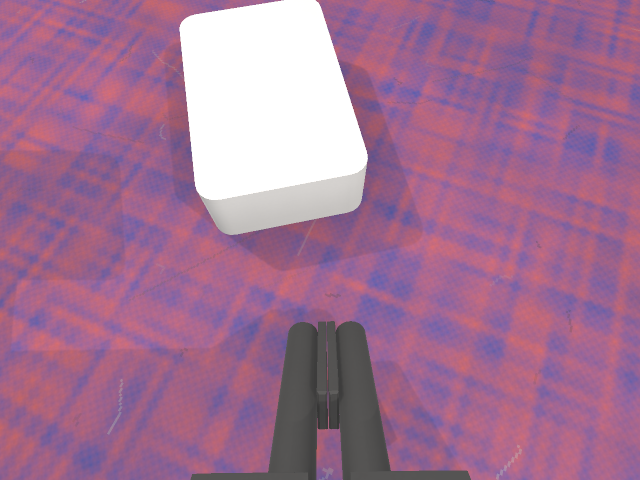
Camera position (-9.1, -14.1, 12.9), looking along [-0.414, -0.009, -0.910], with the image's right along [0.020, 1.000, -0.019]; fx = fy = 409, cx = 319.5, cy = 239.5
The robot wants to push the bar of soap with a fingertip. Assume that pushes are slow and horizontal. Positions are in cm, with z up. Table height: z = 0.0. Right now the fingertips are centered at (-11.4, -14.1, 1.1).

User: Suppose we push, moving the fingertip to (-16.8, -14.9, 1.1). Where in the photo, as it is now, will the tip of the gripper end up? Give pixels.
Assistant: (298, 178)

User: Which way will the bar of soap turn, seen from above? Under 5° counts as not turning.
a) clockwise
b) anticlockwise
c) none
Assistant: c
